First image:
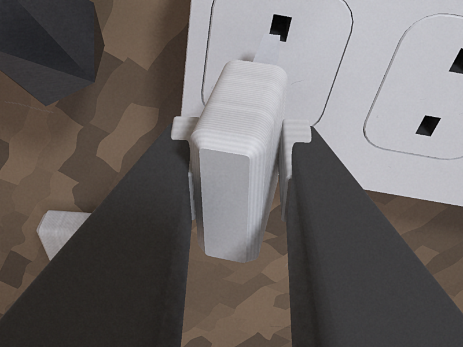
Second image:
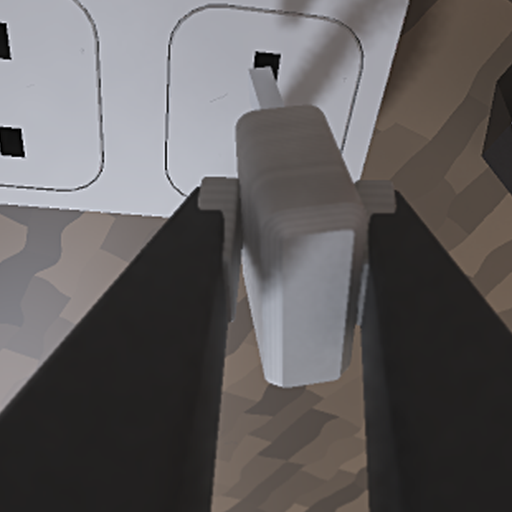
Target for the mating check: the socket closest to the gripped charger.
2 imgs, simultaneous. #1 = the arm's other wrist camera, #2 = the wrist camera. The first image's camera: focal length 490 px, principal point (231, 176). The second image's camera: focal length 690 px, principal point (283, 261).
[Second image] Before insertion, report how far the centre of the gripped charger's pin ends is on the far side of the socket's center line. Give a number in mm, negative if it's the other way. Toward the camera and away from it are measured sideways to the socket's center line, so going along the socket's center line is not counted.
-1.2

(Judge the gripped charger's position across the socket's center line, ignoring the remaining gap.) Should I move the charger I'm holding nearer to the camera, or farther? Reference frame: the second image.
I should move it farther.

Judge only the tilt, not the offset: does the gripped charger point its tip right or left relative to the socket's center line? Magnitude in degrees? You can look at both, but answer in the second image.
Left, 8 degrees

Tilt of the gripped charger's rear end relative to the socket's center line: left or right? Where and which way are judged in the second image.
Right

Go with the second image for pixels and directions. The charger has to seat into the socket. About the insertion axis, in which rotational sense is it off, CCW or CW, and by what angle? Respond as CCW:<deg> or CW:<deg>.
CCW:8

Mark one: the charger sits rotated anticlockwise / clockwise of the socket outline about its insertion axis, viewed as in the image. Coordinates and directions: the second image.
anticlockwise

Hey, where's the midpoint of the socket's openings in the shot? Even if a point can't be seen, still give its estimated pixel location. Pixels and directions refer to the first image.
(271, 64)

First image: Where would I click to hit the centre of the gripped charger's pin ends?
(269, 82)

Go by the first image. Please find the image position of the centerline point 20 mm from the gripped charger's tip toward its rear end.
(253, 128)

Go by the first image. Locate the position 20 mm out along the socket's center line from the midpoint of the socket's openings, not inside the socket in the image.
(268, 108)

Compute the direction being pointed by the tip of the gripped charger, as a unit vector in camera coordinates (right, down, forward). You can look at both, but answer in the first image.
[0.24, -0.68, 0.69]

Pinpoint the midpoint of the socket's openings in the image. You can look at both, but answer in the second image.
(258, 119)

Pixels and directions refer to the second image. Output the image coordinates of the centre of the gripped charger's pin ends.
(260, 133)

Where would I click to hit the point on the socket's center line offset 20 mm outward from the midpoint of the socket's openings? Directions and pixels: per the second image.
(260, 181)

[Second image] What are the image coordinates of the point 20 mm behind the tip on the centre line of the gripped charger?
(279, 198)

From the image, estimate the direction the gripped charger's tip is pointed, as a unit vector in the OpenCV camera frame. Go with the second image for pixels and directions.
[-0.19, -0.69, 0.70]

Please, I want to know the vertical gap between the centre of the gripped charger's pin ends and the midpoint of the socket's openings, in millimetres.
6.8 mm

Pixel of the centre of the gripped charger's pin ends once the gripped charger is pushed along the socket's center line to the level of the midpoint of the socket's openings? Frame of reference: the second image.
(259, 114)

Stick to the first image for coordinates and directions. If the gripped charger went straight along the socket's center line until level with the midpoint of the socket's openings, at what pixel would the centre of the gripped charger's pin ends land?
(270, 68)

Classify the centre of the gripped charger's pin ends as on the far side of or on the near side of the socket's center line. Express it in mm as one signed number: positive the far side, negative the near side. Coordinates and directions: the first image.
1.2

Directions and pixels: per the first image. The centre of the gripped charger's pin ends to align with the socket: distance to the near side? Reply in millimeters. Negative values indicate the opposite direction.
1.2
